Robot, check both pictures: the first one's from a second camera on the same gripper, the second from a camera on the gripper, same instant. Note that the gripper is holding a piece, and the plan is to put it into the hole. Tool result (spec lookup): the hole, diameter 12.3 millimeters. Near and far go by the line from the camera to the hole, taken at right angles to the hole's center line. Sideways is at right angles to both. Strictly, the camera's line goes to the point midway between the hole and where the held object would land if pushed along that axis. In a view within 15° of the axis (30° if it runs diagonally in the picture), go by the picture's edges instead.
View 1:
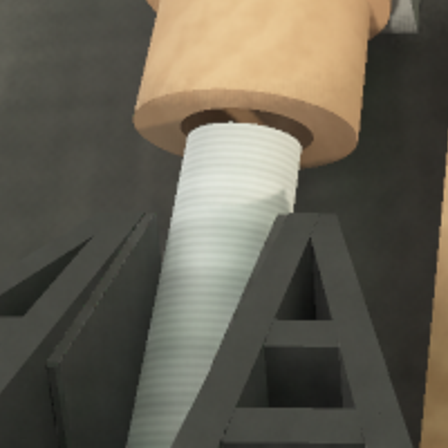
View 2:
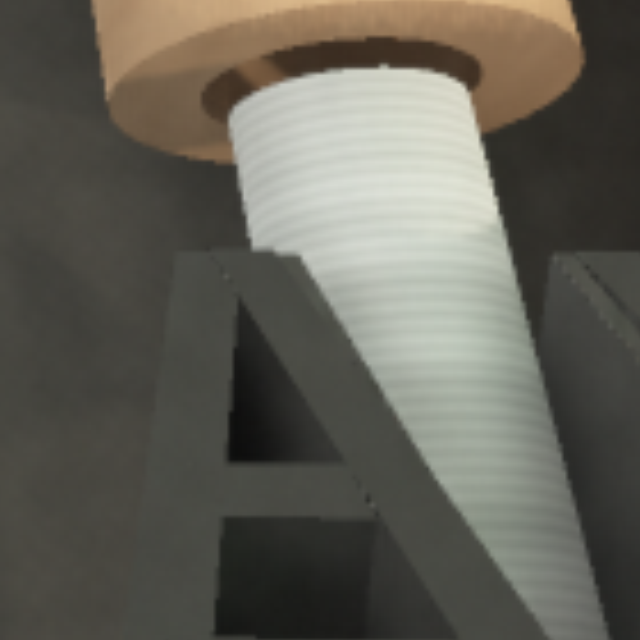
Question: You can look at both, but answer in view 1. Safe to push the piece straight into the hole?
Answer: Yes. It's lined up and straight, so push it straight in.
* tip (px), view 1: x=245, y=143
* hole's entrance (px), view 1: x=247, y=133
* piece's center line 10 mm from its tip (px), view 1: x=226, y=253
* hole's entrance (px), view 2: x=338, y=89
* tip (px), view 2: x=347, y=111
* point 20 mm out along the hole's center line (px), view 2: x=441, y=561
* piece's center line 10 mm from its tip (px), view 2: x=396, y=335
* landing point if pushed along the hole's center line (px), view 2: x=341, y=86
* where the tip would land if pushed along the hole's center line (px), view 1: x=247, y=132
